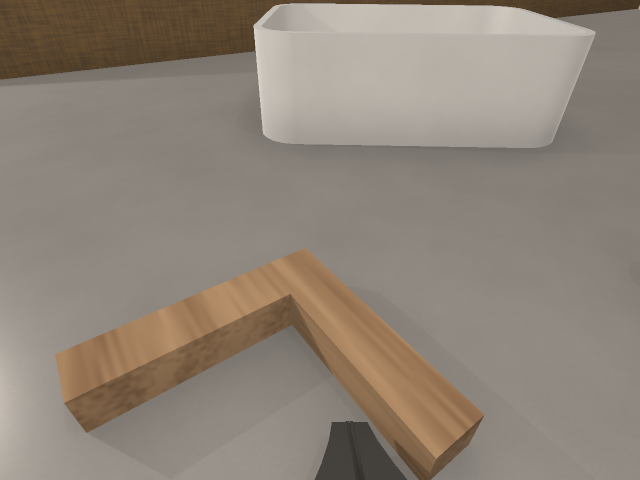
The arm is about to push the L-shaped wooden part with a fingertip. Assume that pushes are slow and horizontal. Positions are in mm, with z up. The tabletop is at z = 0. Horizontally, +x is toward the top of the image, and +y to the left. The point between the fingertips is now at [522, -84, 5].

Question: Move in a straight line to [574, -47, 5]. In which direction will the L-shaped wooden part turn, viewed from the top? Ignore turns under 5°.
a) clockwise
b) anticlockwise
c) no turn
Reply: c
